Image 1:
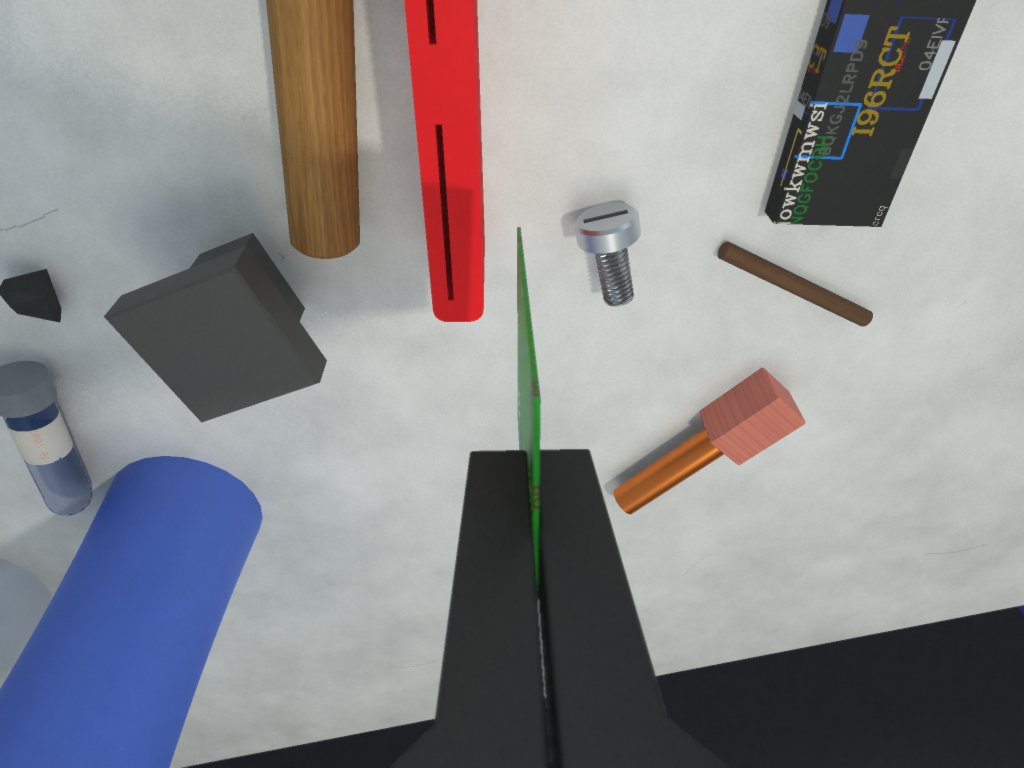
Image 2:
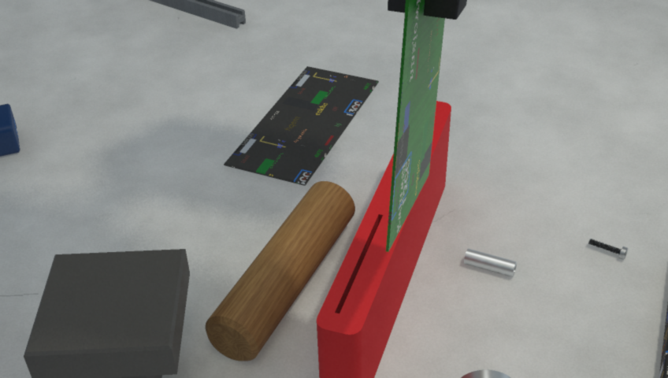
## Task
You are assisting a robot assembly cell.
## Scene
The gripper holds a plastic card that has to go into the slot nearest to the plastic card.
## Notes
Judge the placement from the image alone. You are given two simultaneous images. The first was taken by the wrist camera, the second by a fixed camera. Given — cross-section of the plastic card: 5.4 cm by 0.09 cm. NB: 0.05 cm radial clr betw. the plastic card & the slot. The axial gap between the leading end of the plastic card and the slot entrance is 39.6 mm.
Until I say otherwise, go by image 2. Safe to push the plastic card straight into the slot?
Not yet. Tilt the plastic card's rear end 2.8 degrees left and 11.0 degrees closer to the camera, pivoting on its tip. Shift the plastic card 16.5 mm left and 17.2 mm farther from the camera. Then push it straight in.
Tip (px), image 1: [519, 330]
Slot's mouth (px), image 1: [445, 220]
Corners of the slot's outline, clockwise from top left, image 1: [435, 126], [442, 126], [453, 299], [448, 299]
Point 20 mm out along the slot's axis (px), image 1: [441, 252]
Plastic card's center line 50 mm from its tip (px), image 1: [526, 432]
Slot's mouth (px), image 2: [360, 260]
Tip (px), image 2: [409, 210]
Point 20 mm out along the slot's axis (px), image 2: [360, 220]
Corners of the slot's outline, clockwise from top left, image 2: [378, 215], [382, 215], [340, 312], [335, 311]
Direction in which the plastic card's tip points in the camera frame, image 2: [-0.04, 0.88, 0.47]
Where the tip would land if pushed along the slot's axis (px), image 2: [405, 295]
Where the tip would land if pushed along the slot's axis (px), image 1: [515, 256]
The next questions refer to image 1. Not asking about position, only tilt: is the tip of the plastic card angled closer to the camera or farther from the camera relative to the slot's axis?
Farther
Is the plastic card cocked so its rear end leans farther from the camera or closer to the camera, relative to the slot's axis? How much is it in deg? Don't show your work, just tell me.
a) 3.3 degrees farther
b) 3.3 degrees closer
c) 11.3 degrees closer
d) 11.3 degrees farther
c
